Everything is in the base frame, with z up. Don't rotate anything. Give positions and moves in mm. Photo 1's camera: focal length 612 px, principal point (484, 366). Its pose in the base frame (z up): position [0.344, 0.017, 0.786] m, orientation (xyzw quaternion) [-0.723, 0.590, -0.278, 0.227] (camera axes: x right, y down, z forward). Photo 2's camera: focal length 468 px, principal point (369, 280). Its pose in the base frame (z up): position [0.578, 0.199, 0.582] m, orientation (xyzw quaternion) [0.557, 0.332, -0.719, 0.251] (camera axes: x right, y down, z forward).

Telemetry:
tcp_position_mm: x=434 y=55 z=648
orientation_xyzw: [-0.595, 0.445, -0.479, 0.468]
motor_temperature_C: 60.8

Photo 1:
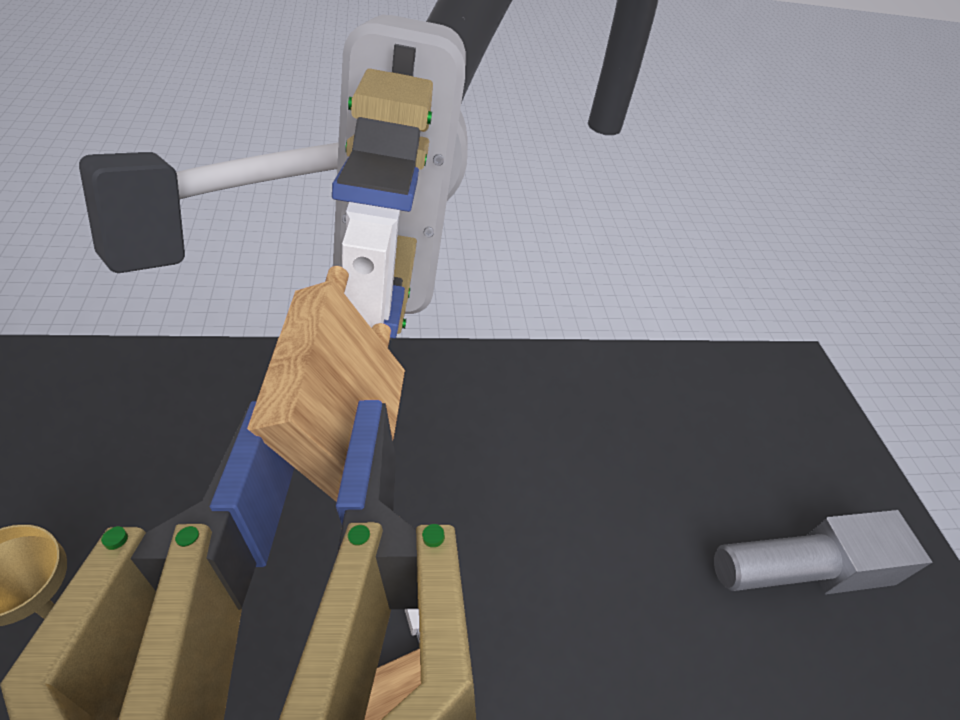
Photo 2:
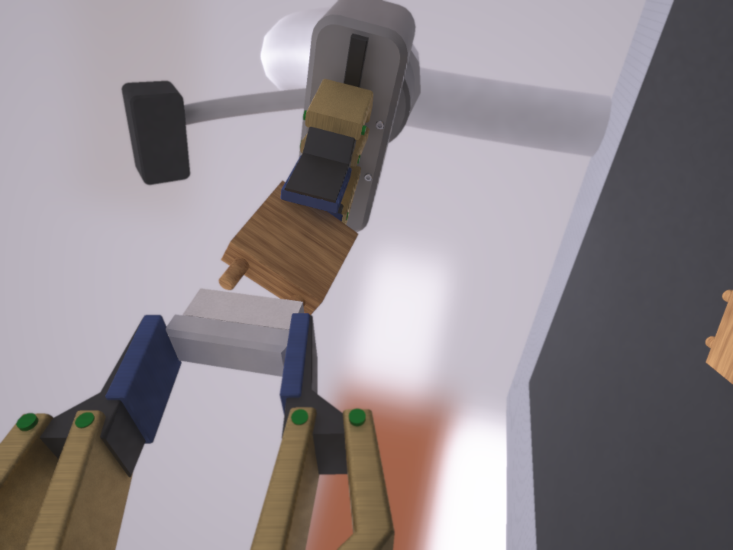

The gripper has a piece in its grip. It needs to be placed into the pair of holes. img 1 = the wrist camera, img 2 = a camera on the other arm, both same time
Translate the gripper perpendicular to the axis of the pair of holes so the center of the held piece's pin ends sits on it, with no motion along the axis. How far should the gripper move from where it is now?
x=0 y=0 z=0
